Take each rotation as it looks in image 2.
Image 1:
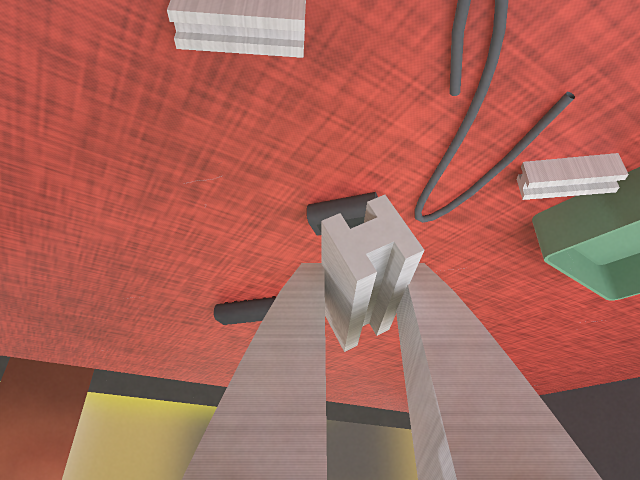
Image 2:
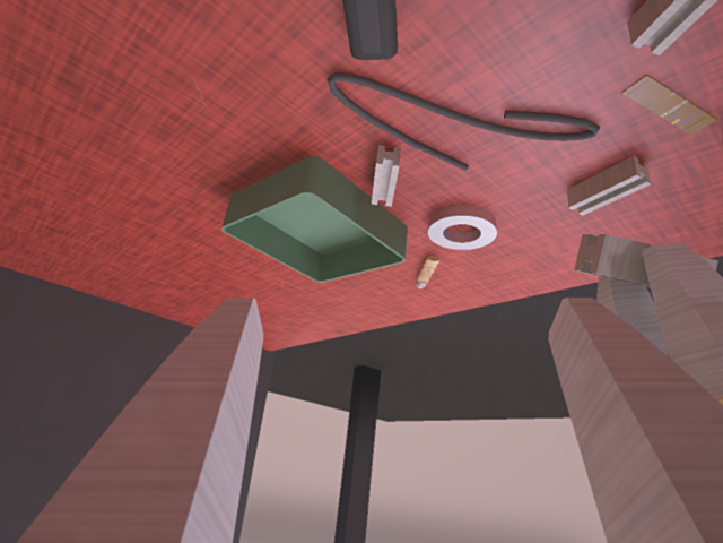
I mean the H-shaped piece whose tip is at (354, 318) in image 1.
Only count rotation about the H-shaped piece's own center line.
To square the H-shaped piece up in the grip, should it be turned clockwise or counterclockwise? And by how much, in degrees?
26° counterclockwise
